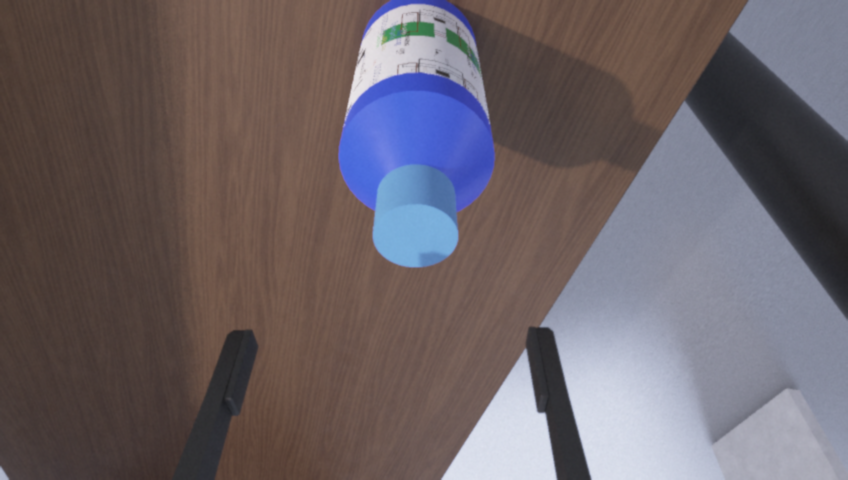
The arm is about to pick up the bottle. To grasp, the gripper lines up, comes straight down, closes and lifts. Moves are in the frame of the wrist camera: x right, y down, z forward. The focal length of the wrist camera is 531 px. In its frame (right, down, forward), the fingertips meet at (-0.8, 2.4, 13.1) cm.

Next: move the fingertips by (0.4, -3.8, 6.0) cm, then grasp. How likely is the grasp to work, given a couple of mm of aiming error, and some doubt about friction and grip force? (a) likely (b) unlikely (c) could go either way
a
